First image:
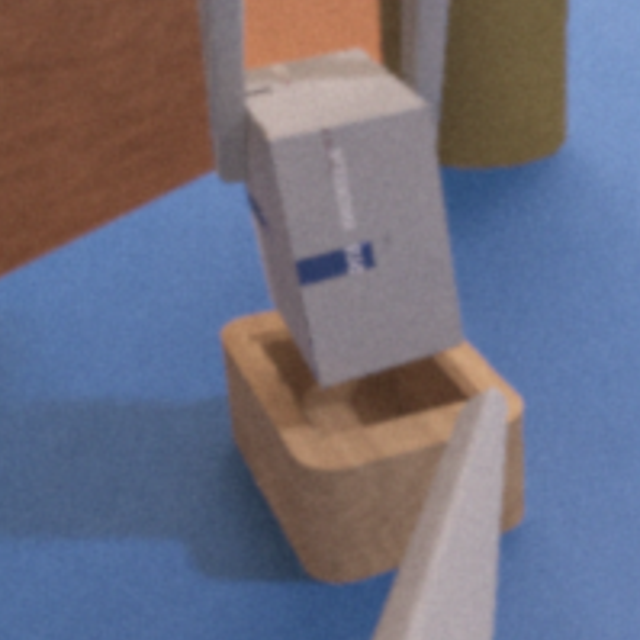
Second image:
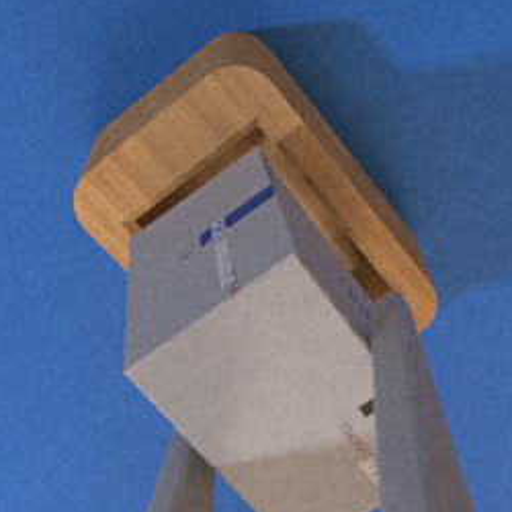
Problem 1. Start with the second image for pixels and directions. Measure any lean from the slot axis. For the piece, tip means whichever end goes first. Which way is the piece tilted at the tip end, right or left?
Left

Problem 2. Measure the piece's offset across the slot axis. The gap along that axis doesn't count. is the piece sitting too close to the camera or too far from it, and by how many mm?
too close to the camera, 2.0 mm

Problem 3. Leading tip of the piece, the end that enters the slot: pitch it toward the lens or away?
Toward the lens

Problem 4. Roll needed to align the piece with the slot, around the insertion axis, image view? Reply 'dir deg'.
ccw 3

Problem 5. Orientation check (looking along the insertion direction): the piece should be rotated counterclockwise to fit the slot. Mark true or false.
True

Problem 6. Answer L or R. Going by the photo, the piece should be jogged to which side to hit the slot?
R

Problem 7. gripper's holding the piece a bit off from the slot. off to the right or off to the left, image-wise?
to the left
